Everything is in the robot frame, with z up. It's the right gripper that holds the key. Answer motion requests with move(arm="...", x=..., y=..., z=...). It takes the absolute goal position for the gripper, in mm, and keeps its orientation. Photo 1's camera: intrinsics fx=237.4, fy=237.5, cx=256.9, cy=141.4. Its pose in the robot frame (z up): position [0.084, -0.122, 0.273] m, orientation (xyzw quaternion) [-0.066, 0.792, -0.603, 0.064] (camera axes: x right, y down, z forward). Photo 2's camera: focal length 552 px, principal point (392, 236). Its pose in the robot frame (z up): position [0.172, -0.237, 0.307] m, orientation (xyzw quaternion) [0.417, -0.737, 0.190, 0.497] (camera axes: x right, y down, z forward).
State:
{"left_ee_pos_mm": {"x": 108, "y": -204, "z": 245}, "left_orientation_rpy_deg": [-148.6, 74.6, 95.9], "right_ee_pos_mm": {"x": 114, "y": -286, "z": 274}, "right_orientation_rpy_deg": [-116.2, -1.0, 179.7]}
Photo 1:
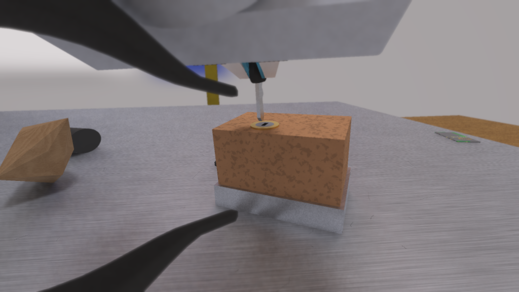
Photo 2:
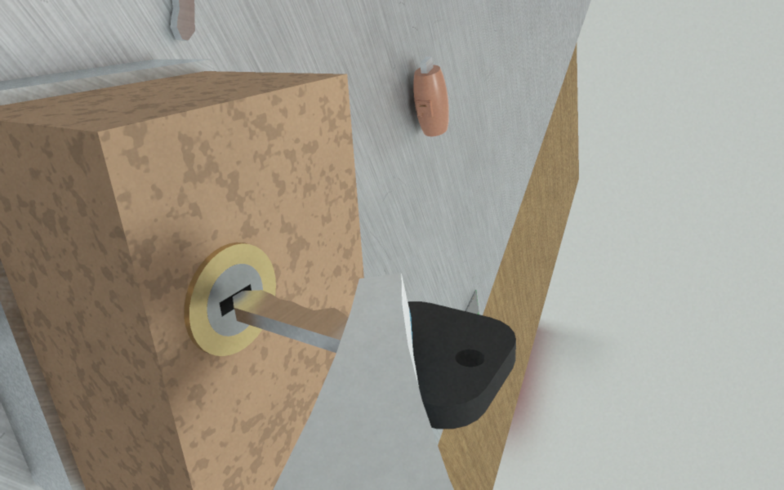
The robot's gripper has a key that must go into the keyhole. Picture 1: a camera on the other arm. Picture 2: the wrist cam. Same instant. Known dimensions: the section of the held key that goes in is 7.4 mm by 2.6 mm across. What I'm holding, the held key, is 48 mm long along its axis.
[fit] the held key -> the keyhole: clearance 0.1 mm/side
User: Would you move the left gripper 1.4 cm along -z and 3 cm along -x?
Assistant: move(arm="left", x=78, y=-204, z=231)
